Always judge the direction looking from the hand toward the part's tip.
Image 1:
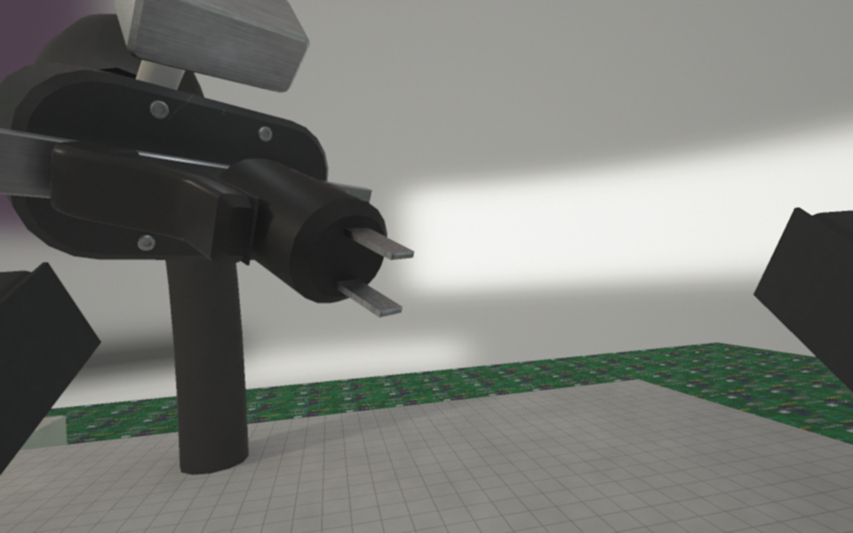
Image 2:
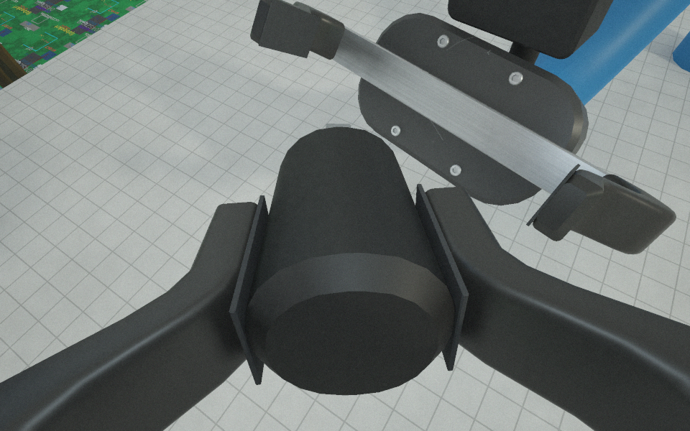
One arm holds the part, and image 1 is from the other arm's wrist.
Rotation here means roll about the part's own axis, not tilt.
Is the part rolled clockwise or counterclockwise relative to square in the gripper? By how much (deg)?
4.7 degrees clockwise

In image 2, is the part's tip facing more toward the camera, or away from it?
Away
